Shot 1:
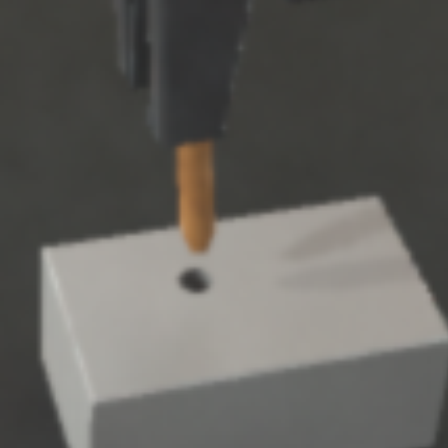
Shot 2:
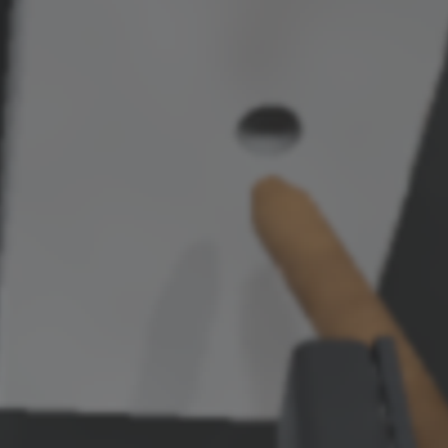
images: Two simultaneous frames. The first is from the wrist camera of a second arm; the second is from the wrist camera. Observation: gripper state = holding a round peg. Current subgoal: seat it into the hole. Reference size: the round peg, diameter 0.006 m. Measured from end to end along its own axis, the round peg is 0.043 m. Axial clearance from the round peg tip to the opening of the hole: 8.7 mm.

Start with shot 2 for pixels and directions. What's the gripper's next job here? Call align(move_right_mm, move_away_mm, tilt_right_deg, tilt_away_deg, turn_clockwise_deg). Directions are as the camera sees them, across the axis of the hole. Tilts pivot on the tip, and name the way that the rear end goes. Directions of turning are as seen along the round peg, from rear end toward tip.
align(1.1, 0.5, -18, -5, 0)
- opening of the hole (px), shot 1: (195, 280)
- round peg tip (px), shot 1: (199, 250)
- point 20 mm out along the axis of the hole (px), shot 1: (202, 198)
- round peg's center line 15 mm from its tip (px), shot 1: (195, 173)
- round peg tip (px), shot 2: (266, 189)
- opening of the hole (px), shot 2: (269, 131)
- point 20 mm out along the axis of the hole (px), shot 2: (293, 278)
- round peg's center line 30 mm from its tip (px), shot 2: (420, 434)
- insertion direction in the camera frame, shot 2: [0.00, -0.76, 0.65]
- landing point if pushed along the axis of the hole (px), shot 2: (257, 128)
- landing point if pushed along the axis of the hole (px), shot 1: (196, 285)
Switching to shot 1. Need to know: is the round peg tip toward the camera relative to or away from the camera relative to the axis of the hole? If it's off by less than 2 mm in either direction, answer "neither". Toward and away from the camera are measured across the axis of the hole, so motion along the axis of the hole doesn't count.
neither
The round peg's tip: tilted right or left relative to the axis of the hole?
right
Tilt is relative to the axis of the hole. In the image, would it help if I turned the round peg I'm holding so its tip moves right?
No
